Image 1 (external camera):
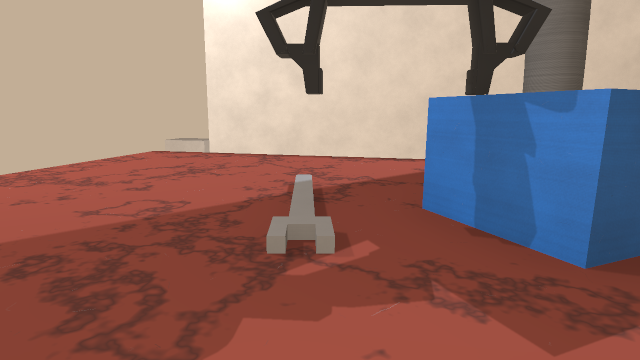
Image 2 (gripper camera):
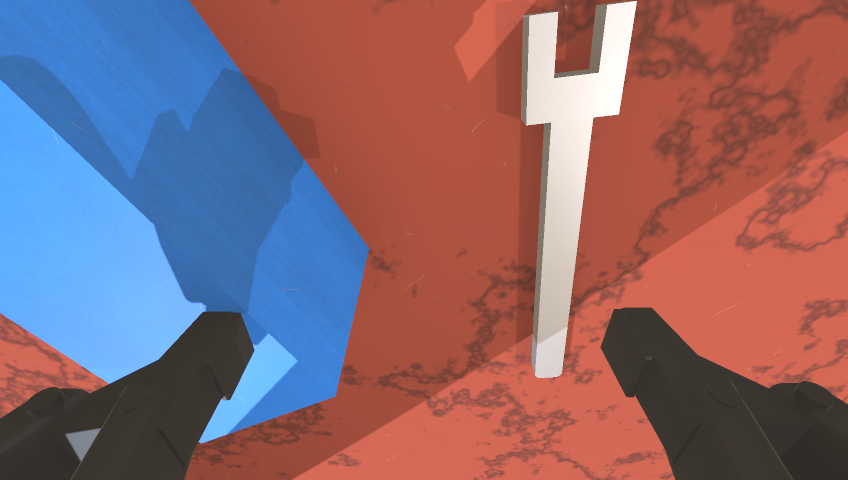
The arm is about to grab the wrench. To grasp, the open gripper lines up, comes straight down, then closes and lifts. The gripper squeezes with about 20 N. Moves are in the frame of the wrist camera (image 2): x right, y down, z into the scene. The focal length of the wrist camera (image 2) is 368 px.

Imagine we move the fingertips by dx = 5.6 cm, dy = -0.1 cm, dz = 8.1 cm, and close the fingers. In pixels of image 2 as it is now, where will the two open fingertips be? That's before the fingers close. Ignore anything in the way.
(456, 285) and (640, 283)

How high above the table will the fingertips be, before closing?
0.5 cm

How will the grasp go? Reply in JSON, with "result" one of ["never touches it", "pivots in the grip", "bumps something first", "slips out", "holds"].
{"result": "holds"}

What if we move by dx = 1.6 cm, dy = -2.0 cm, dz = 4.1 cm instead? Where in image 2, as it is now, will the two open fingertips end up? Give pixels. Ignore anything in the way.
(352, 244) and (594, 241)

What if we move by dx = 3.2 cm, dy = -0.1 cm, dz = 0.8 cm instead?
(387, 319) and (716, 316)

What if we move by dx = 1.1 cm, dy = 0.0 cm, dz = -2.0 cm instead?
(258, 357) and (720, 353)
